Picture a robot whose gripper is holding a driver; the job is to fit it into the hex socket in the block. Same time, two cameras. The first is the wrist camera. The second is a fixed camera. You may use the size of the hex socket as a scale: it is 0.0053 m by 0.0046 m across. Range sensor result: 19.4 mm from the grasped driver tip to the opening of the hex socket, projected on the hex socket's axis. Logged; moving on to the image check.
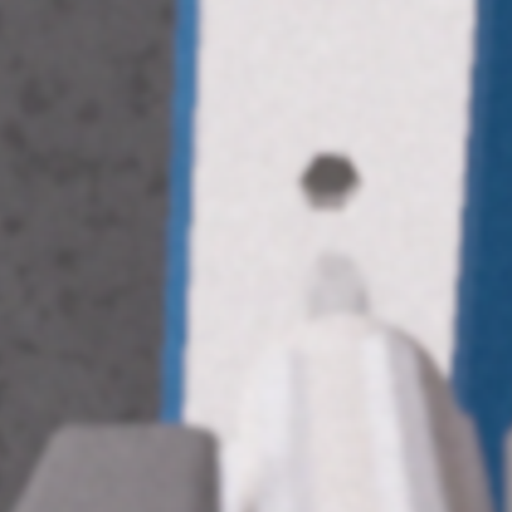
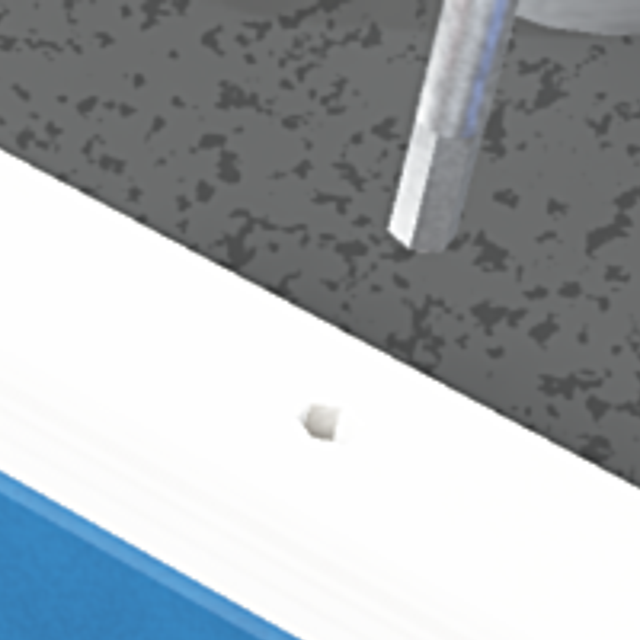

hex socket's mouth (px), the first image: (331, 183)
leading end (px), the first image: (334, 282)
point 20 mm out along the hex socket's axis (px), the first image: (334, 248)
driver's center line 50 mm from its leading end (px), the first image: (351, 465)
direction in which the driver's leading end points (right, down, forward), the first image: [0.00, -0.27, 0.96]
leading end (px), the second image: (421, 235)
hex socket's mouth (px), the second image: (329, 420)
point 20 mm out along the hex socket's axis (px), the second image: (391, 214)
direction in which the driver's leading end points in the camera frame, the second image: [-0.11, 0.64, 0.76]
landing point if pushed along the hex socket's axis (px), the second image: (358, 434)
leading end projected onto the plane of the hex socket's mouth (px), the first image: (332, 216)
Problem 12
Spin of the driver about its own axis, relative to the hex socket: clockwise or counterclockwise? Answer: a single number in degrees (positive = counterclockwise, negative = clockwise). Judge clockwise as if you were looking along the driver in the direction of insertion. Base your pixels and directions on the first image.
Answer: 4
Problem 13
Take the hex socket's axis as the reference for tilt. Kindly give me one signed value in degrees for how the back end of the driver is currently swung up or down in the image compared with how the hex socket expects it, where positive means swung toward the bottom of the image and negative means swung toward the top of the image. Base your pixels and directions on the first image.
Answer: -3°
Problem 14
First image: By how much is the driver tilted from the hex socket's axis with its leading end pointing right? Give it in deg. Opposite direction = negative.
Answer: -1
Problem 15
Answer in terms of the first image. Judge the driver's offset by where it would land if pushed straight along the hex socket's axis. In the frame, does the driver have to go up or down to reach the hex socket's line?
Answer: It has to go up in the frame.
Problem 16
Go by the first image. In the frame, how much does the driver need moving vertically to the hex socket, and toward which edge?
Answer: 2.6 mm, toward the top edge
